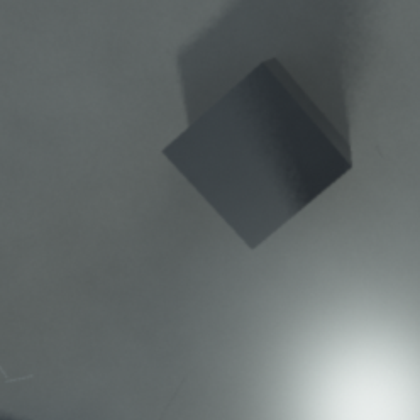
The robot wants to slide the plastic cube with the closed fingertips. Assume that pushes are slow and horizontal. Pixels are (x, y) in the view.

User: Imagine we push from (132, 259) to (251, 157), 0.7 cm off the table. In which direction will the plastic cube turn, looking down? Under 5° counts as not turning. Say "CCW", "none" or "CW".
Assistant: none
